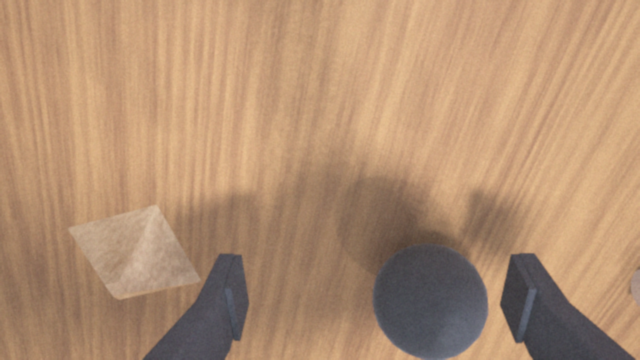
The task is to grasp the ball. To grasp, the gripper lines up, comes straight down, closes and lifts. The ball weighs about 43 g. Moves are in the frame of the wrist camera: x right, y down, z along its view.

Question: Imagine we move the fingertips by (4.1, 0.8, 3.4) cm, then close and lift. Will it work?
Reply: Yes
